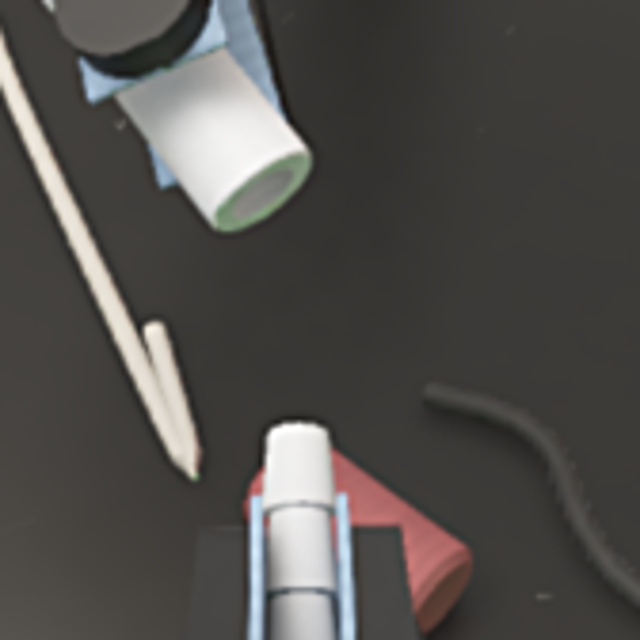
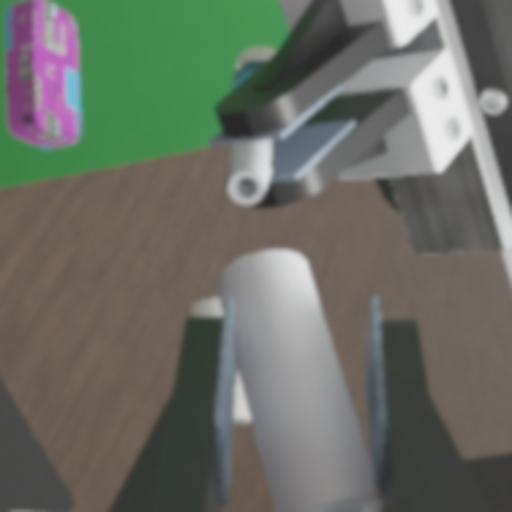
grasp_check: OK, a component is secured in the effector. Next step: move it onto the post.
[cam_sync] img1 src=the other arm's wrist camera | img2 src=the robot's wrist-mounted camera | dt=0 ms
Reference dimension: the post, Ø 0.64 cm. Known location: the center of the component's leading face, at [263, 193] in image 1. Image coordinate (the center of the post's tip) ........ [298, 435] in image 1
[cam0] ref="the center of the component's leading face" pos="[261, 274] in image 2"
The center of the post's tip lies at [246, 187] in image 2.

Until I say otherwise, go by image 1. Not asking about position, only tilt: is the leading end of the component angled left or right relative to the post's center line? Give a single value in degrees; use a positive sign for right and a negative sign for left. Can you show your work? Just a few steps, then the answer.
Leading end at [263, 193]
10 mm back along its center line: [202, 115]
If it were straight, that would be at [263, 102]
The difference has a component of 60.5 px left
At about 10.54 px/mm, that's 60.5 / 10.54 = 5.7 mm
Its tail end leans asin(5.7 / 10) = 35° that way, so its leading end points right
Answer: 35
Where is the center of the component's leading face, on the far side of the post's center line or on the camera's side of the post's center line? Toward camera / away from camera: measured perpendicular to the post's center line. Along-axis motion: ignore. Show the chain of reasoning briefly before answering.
Image 1: leading end at [263, 193], post at [298, 435]
Image 2: leading end at [261, 274], post at [246, 187]
Let g be the gap along the axis, d the offset away from image 1's camera, and s the offset to the right in image 1
s ≈ -2.8 mm
In image 1 it looks 22.3 mm out along the axis: 0.94 g - 0.35 d = 22.3
In image 2 it looks 2.8 mm across the axis (right is positive): -0.9 d - 0.43 s = 2.8
Solving: g = 23.1 mm, d = -1.8 mm
Answer: camera's side
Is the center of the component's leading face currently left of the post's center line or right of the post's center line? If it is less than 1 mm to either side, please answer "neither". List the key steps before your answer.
Leading end at [263, 193], post at [298, 435]
Gap along the axis ≈ 23.1 mm
Pushed straight on, it lands at [265, 428]
Its miss has a component of 33.4 px left
Scale that way ≈ 11.8 px/mm
Offset = 33.4 / 11.8 = 2.8 mm
Answer: left
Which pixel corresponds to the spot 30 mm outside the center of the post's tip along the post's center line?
[293, 139]
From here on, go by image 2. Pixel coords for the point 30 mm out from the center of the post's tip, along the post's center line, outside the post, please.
[236, 284]
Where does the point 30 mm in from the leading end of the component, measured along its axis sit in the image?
[329, 504]
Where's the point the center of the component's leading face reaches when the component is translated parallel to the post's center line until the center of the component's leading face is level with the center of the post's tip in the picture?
[265, 202]
